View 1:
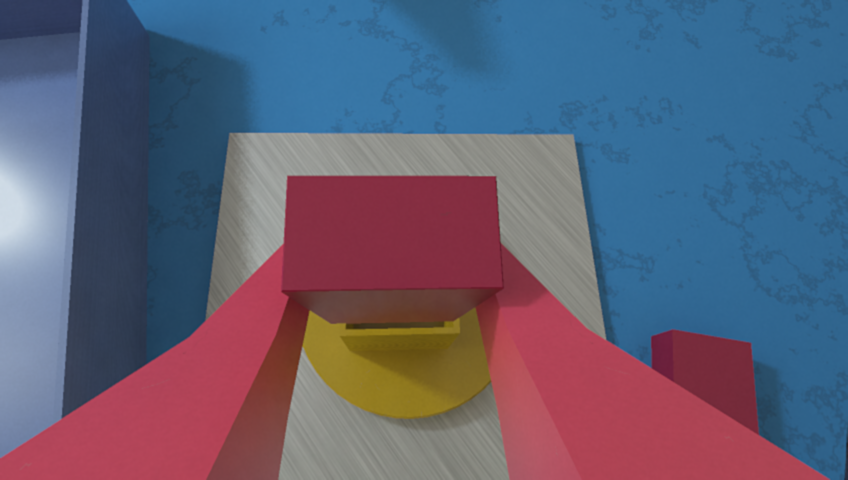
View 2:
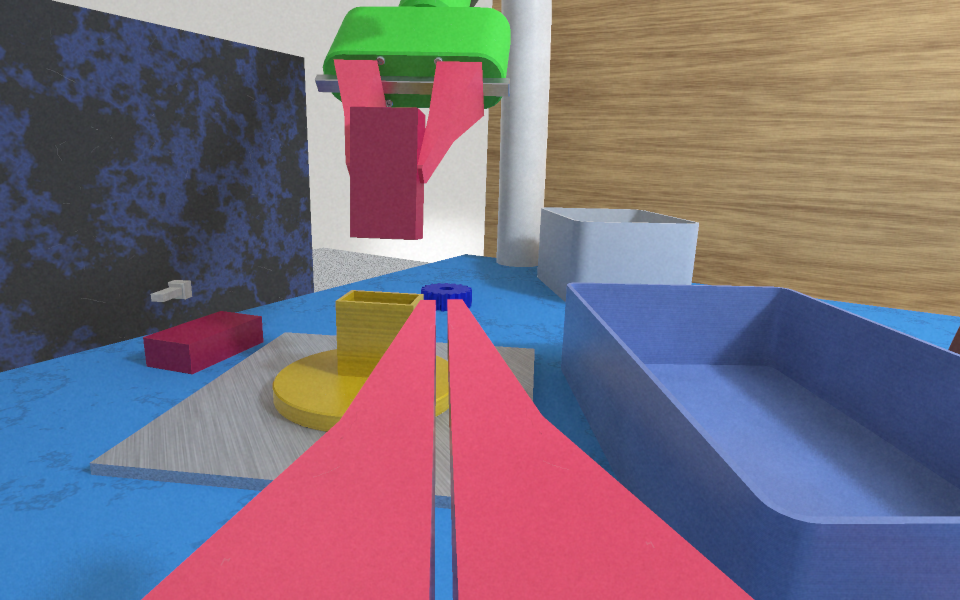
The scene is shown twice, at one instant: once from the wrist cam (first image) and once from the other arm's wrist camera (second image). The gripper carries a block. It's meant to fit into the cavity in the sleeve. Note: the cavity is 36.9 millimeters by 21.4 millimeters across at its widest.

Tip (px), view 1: (392, 289)
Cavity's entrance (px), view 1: (399, 297)
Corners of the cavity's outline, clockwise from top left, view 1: (347, 268), (450, 267), (453, 327), (345, 329)
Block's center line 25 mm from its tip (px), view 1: (392, 274)
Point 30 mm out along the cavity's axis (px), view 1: (400, 274)
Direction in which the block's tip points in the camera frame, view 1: [-0.07, 0.26, 0.96]
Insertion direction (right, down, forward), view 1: [-0.06, 0.36, 0.93]
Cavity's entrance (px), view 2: (381, 297)
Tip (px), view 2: (387, 238)
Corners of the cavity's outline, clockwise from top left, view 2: (340, 300), (354, 291), (419, 294), (410, 304)
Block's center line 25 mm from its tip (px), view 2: (387, 190)
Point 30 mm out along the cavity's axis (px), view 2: (380, 241)
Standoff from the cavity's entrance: 31.3 mm
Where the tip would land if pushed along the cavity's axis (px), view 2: (387, 295)
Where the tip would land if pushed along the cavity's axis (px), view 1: (392, 311)
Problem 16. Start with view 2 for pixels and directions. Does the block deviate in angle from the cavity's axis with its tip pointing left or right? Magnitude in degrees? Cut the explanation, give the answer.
1° left
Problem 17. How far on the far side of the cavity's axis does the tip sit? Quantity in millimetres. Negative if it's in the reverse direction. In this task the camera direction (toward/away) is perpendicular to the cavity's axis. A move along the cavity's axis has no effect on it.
3.9
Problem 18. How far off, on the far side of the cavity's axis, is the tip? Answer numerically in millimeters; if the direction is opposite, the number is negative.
3.9
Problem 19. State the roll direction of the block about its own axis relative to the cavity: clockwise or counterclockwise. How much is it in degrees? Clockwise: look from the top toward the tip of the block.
0°
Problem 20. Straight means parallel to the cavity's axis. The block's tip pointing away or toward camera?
toward
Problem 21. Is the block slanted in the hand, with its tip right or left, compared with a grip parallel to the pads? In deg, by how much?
0°
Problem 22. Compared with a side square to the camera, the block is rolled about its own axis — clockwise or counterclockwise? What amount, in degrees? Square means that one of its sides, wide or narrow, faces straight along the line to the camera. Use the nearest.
15° clockwise
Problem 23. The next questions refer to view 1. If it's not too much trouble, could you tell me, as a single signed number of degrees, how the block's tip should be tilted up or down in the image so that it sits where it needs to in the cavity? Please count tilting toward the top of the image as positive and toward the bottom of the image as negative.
-6°
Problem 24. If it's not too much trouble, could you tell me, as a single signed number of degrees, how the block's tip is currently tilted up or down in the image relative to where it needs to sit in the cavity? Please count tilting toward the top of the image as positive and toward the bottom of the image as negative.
+6°
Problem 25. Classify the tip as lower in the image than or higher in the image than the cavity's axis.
Lower
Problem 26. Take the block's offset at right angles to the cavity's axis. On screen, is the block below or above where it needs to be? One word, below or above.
below
